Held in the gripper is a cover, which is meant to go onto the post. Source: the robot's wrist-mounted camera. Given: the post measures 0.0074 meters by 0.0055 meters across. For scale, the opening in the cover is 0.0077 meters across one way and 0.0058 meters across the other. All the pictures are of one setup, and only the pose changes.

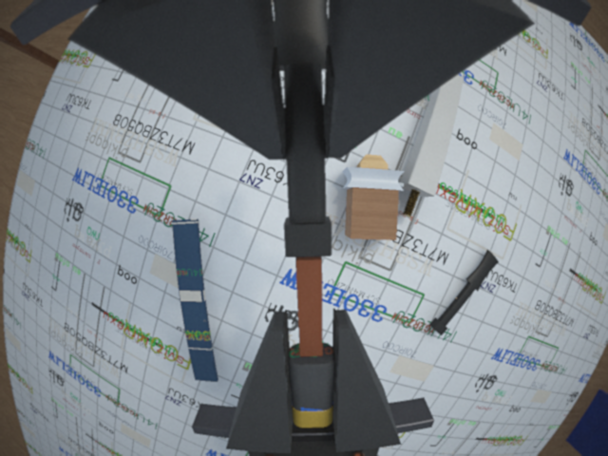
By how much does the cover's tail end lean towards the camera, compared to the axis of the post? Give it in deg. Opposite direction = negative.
0
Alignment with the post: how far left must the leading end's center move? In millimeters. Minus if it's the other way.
0
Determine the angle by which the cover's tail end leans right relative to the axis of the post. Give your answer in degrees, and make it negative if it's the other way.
0
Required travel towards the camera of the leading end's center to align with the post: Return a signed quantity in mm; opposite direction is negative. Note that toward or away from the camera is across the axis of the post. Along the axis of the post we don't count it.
0

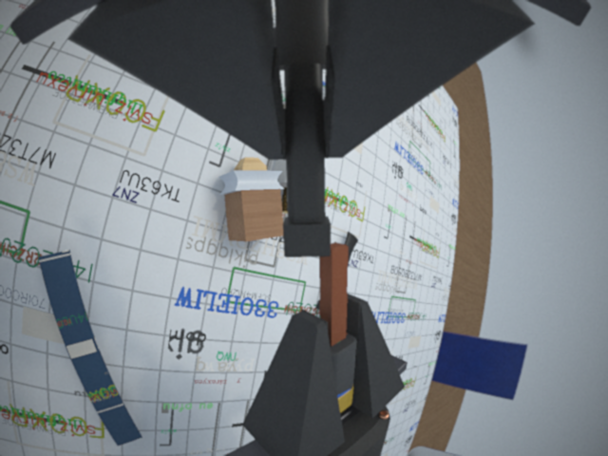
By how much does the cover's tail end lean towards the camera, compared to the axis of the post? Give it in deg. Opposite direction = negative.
0
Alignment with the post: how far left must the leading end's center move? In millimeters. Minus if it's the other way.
-8
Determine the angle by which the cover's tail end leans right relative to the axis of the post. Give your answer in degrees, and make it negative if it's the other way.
1
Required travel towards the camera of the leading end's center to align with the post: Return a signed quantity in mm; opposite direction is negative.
-6

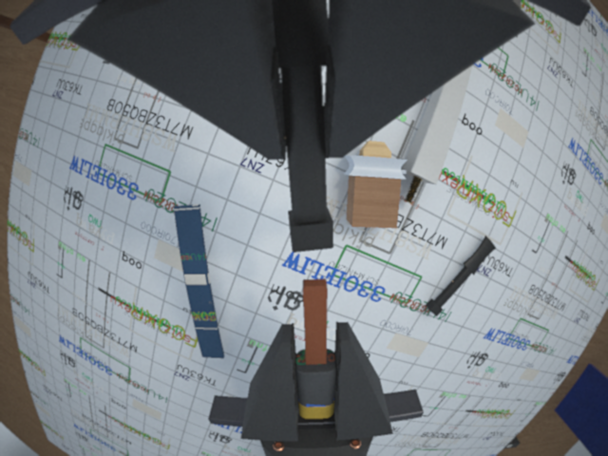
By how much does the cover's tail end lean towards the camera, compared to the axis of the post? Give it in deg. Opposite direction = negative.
8
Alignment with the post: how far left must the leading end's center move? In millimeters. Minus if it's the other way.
-1
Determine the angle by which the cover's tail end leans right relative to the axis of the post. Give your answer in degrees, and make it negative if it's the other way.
-1
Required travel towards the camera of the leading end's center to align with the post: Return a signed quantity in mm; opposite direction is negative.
8

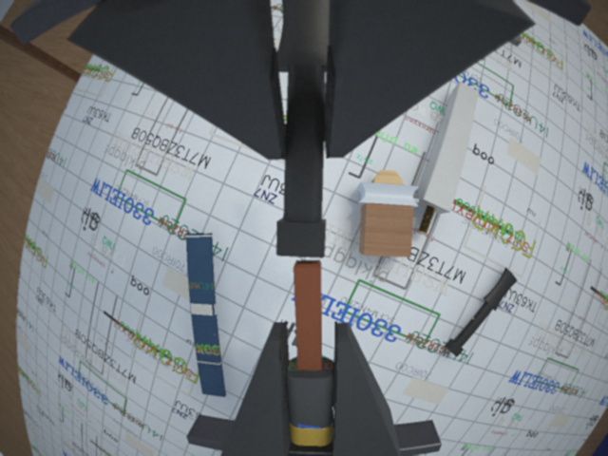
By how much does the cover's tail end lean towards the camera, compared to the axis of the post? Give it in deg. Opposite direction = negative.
-1
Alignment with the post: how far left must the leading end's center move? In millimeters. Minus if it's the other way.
-1
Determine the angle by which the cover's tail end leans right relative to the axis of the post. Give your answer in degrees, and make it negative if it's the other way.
3
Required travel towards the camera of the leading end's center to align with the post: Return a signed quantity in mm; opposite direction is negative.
0

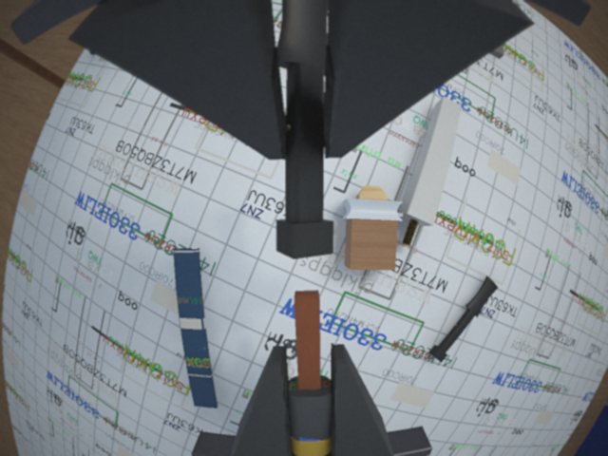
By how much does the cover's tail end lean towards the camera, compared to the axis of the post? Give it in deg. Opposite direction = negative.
0
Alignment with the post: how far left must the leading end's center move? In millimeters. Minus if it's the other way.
0
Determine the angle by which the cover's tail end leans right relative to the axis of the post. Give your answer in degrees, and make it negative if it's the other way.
2
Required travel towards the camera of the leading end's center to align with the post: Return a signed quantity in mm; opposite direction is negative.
-2

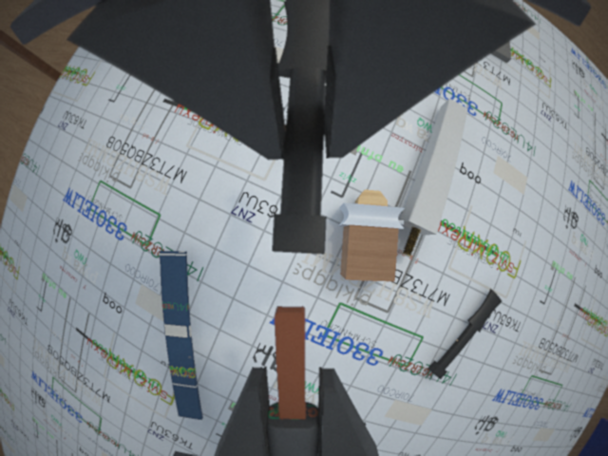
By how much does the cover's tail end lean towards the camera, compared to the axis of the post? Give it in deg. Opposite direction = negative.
-11
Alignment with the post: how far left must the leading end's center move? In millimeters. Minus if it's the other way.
2
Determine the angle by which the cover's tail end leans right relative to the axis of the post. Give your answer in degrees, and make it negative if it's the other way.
3
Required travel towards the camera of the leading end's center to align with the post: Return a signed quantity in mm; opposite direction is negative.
6

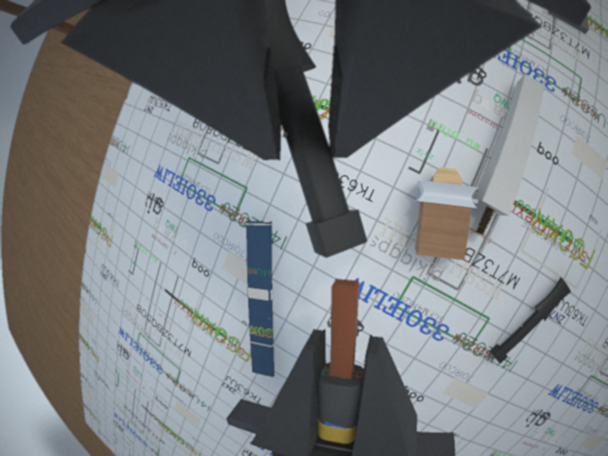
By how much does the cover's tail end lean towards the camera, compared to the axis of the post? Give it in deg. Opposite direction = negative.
-4
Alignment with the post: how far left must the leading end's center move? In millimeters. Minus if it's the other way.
-2
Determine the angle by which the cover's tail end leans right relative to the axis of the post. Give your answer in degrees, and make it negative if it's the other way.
-16
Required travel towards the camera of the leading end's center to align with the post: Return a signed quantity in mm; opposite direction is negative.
-1

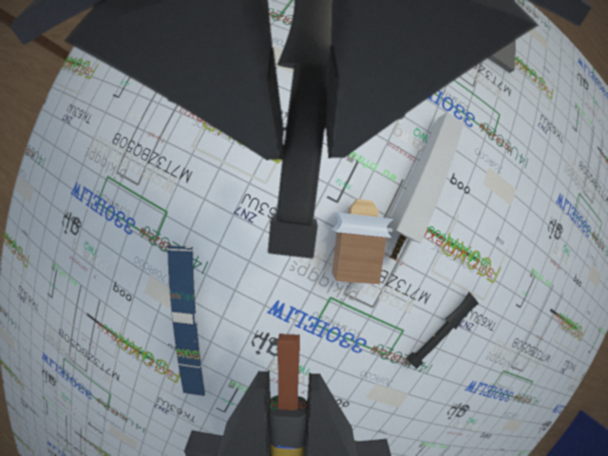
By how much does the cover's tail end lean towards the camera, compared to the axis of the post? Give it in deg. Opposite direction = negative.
0
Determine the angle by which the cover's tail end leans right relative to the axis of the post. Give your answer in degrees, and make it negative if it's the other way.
4
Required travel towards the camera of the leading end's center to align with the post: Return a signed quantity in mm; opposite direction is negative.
-2
